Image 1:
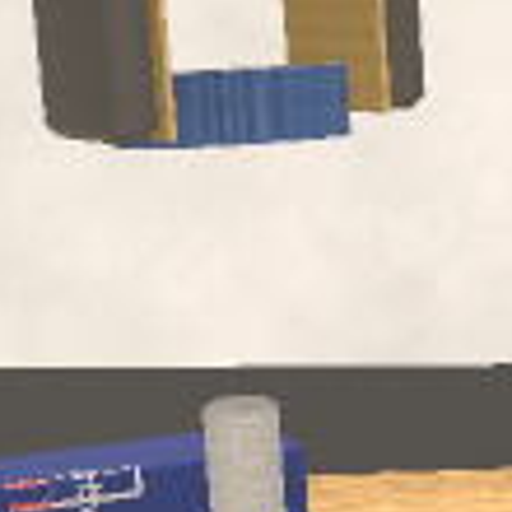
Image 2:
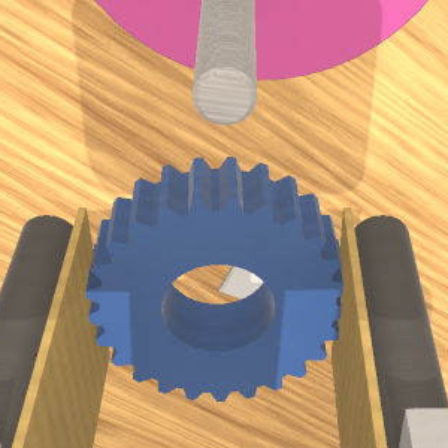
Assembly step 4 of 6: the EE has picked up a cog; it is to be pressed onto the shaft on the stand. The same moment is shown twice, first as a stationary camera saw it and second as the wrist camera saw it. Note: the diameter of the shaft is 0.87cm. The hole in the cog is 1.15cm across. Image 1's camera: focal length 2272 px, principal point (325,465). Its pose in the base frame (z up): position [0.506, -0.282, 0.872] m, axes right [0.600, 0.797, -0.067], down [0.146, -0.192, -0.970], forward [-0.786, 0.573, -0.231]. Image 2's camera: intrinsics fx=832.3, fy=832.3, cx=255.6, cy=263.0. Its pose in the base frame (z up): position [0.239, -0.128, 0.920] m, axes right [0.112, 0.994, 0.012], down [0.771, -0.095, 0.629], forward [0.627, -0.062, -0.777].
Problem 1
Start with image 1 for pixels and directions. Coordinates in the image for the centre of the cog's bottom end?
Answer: (232,140)
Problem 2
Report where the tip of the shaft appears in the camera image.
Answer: (239,401)
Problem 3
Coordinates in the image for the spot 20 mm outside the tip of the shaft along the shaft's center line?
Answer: (226,230)
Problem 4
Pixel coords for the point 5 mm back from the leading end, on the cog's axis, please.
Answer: (229,95)
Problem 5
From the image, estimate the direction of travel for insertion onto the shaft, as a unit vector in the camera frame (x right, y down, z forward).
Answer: [0.07, 0.97, 0.23]
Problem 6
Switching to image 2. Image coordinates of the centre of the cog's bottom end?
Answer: (217,263)
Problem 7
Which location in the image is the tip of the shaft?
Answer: (224,99)
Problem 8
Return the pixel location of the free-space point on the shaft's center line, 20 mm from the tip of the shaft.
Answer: (221,182)
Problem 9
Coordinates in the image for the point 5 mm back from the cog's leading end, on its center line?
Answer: (218,292)
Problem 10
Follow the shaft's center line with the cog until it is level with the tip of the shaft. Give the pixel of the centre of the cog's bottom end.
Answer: (223,123)
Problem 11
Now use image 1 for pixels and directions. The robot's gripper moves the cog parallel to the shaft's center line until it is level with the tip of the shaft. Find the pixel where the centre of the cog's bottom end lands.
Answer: (252,406)
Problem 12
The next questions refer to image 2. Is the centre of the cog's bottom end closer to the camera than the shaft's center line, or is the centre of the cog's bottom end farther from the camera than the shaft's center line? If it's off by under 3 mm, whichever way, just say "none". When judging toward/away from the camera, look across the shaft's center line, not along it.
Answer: Farther
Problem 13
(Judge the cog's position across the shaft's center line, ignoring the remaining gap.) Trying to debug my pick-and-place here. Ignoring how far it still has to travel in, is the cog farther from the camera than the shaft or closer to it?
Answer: Farther
